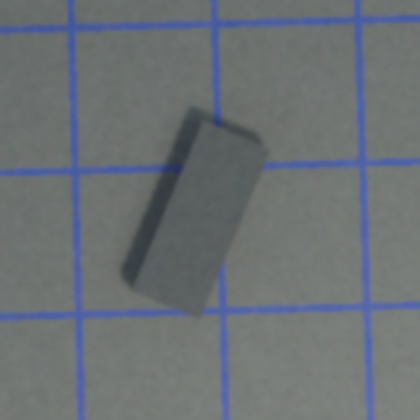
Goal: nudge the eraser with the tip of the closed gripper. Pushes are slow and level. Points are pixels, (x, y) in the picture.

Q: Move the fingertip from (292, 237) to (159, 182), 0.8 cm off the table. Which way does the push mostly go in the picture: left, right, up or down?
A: left

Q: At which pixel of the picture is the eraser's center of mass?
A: (201, 221)

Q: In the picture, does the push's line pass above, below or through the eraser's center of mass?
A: Above it

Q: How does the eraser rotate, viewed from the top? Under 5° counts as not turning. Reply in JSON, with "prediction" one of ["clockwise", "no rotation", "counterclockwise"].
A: {"prediction": "counterclockwise"}
